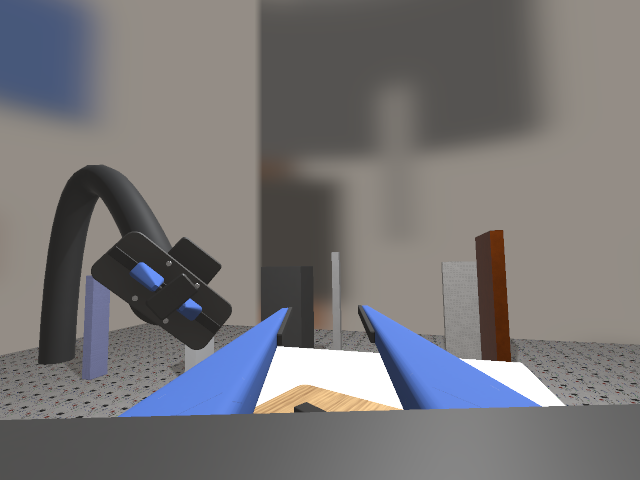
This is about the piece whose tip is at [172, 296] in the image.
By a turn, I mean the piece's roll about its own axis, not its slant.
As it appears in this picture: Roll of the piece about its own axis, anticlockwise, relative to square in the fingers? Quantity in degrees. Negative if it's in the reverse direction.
-9

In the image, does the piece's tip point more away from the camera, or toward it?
Toward

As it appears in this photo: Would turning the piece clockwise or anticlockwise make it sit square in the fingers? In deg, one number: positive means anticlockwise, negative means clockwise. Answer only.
9

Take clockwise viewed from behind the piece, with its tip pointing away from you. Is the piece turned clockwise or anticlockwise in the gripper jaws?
Anticlockwise
